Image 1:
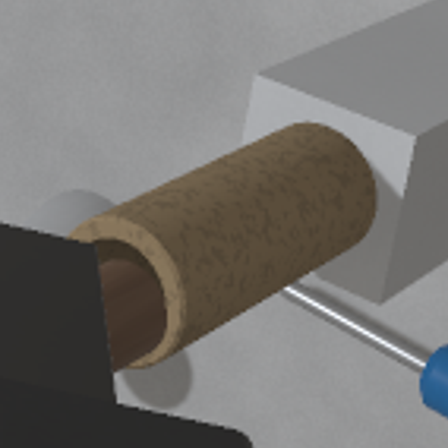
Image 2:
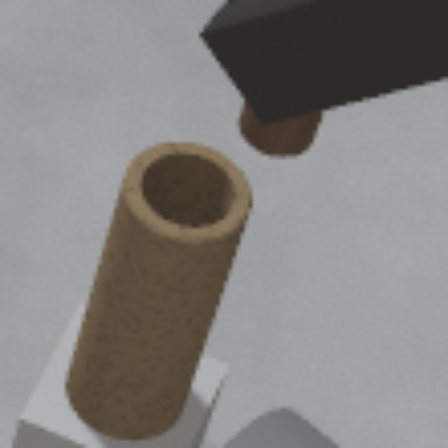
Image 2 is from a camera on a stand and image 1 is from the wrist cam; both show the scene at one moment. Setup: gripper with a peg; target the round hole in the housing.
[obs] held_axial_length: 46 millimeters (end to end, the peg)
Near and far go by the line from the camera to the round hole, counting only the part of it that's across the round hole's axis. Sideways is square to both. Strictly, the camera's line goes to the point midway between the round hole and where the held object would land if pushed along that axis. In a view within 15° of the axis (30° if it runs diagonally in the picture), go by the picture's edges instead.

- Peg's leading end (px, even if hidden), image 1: [134, 303]
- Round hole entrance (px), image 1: [117, 293]
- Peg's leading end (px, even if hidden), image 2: [274, 135]
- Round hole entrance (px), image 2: [188, 189]
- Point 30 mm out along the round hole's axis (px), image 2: [240, 21]
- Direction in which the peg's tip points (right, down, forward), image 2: [-0.09, 0.58, 0.81]
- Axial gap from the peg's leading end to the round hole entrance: 9.0 mm
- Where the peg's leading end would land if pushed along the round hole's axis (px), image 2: [258, 183]
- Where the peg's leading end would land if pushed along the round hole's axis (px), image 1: [185, 275]

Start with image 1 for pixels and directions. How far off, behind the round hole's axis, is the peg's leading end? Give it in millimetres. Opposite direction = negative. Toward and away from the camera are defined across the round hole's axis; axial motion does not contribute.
-8.6
